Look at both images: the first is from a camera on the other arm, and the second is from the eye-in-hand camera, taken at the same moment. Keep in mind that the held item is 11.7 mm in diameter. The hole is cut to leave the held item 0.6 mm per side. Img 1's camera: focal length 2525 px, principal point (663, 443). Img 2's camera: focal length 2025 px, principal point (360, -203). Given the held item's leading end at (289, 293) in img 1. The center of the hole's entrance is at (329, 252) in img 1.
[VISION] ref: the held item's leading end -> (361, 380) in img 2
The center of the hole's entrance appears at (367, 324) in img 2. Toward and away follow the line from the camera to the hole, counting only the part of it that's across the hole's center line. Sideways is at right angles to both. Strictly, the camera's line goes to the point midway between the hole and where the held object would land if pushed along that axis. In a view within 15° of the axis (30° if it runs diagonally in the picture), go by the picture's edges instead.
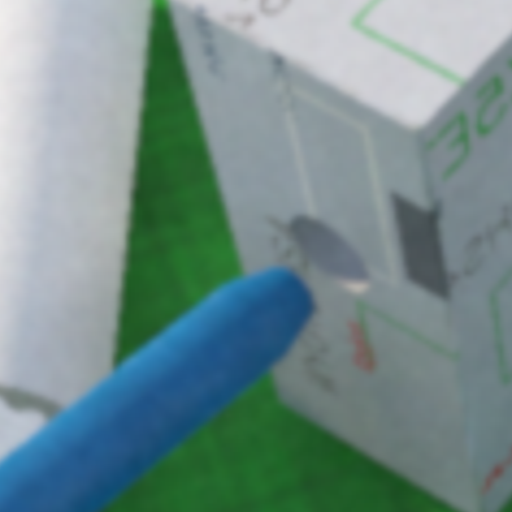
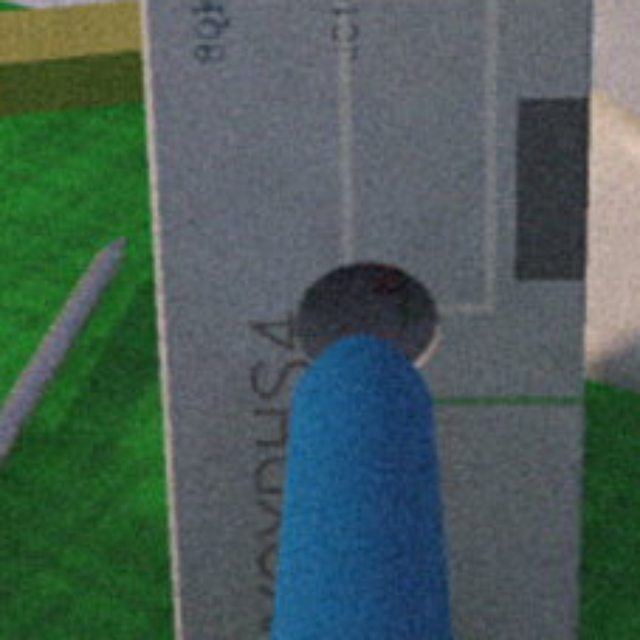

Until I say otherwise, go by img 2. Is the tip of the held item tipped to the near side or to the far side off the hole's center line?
far side

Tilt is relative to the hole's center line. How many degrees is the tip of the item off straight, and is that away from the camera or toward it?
14.0°, away from the camera

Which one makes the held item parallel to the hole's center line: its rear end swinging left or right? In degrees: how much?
left, 0.3°

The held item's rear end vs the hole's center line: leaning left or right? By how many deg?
right, 0.3°

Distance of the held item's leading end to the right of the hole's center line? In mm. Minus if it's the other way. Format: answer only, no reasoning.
-0.5
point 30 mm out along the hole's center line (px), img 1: (175, 415)
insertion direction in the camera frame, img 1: [0.57, -0.70, 0.43]
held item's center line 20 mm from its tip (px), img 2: (361, 479)
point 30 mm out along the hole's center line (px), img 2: (365, 553)
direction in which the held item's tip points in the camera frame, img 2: [0.00, -0.09, 1.00]
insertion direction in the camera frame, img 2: [0.01, -0.33, 0.94]
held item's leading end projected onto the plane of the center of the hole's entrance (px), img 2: (362, 329)
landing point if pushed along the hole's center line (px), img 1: (327, 253)

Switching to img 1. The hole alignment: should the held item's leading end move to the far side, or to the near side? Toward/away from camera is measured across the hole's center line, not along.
near side

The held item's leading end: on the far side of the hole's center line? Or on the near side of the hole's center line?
far side

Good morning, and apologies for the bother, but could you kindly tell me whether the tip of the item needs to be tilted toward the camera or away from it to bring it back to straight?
Toward

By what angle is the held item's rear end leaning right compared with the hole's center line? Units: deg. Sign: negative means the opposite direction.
-6.4

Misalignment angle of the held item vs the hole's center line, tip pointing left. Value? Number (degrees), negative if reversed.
-6.4
